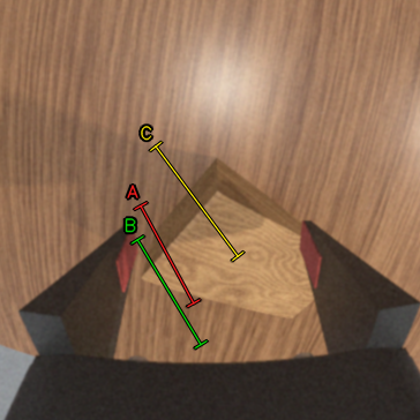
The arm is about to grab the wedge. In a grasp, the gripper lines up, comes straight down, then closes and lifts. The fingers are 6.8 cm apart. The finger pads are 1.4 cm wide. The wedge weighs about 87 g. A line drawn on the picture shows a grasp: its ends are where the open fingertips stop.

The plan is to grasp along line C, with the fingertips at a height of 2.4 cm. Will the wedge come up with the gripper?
No
